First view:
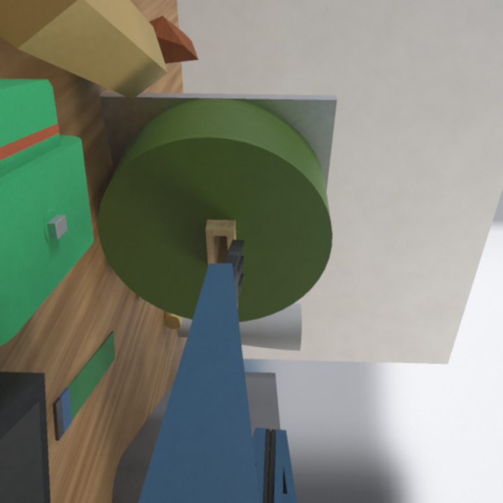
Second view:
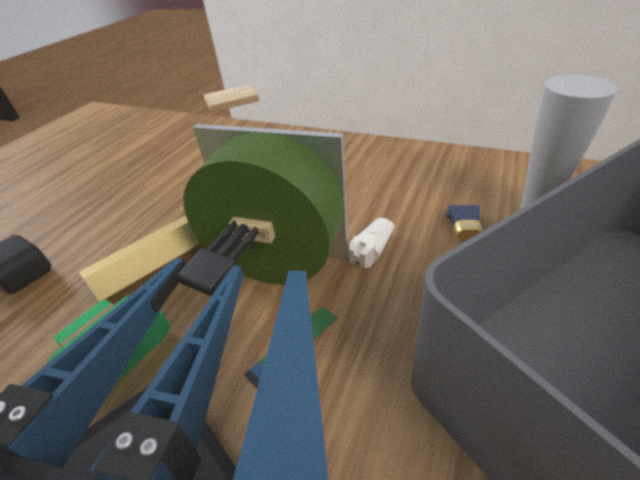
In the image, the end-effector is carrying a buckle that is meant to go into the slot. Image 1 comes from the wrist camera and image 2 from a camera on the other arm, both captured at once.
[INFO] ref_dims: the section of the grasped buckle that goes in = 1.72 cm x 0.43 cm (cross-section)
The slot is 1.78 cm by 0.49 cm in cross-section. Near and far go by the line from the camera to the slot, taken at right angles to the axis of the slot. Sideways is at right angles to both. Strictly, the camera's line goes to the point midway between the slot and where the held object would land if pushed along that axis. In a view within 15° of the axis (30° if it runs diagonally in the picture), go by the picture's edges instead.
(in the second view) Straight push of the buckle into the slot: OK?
No. Tilt the buckle's rear end 5° right and 11° towards the camera, pivoting on its tip. Shift the buckle 3.6 mm right and 5.2 mm away from the camera. Then slide it straight in.
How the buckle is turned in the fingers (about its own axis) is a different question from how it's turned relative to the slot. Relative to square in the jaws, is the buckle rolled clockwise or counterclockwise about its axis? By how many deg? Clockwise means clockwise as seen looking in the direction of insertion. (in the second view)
counterclockwise, 1°
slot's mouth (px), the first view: [221, 255]
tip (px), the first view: [238, 258]
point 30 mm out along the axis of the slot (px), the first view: [213, 315]
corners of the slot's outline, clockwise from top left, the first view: [213, 235], [227, 235], [228, 273], [215, 273]
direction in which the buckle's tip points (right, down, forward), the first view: [0.13, -0.47, 0.87]
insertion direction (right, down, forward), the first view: [0.03, -0.64, 0.77]
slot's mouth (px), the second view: [249, 233]
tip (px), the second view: [246, 226]
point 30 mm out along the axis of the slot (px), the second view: [223, 272]
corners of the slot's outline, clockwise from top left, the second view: [234, 227], [264, 232], [265, 239], [236, 234]
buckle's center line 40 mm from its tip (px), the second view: [197, 283]
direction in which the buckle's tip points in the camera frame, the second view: [0.46, -0.68, 0.57]
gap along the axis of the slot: 1.8 mm
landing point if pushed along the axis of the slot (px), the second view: [247, 224]
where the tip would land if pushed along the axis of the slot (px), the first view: [238, 255]
